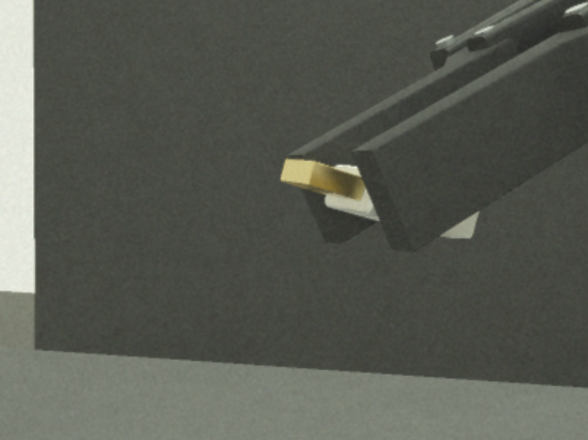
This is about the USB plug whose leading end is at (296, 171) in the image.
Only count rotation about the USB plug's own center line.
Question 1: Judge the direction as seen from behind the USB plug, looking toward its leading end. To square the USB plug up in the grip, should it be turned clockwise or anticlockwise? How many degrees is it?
Clockwise, 4 degrees
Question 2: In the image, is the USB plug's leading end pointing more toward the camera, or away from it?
Toward
